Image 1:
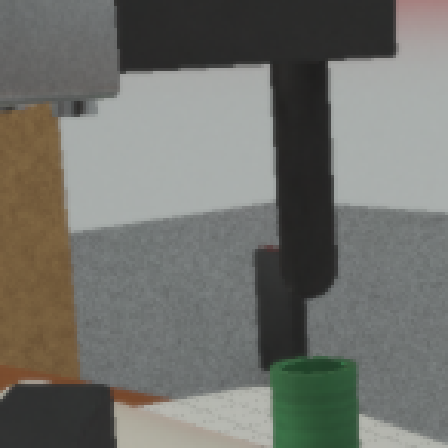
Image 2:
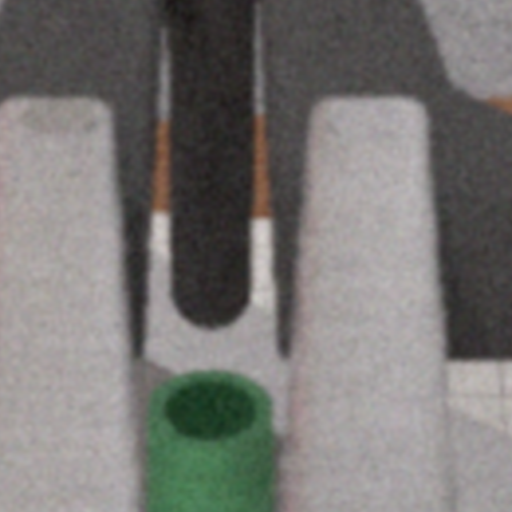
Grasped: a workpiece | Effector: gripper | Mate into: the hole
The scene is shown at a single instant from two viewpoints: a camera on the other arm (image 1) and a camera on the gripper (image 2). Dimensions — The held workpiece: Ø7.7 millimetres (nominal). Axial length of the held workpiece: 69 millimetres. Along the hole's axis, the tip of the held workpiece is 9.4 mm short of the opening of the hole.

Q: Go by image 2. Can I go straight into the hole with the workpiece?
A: Yes. It's lined up and straight, so slide it straight in.
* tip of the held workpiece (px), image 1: (310,297)
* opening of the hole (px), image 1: (313,366)
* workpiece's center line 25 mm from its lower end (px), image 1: (301,108)
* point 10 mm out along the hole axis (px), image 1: (310,293)
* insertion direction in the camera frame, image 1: [0.02, 0.97, 0.23]
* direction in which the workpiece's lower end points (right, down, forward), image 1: [0.03, 0.97, 0.22]
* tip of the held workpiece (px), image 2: (211,321)
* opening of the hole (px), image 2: (210,408)
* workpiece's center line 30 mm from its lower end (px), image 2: (211,20)
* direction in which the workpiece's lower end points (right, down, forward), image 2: [0.00, 0.94, 0.34]
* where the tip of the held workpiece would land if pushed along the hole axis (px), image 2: (210,408)
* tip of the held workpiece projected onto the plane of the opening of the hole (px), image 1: (313,366)
